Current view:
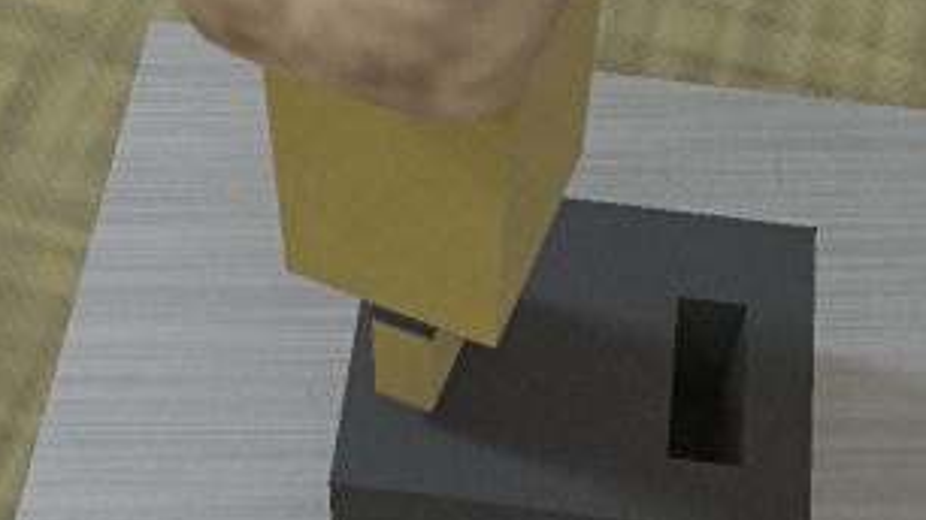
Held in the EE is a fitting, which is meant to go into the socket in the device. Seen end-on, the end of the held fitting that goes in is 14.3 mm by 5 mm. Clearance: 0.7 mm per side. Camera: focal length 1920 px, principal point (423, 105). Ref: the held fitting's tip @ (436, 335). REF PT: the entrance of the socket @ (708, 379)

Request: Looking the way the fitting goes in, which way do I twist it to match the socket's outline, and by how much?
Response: Counterclockwise, 15°
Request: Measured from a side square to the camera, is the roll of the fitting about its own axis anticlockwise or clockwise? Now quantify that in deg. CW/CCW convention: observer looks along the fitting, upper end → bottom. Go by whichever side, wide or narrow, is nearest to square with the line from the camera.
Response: 22 degrees clockwise
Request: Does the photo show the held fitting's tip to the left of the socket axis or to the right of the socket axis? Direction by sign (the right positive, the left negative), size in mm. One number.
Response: -23.6
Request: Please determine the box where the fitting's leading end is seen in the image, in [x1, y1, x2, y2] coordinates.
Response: [379, 263, 491, 411]
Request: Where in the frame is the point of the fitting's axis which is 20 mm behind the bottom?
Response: (437, 211)
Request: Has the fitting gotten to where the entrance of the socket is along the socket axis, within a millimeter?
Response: No
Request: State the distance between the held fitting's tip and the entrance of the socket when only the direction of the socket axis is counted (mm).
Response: 3.0
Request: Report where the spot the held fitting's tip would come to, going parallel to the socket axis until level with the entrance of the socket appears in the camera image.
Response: (435, 352)
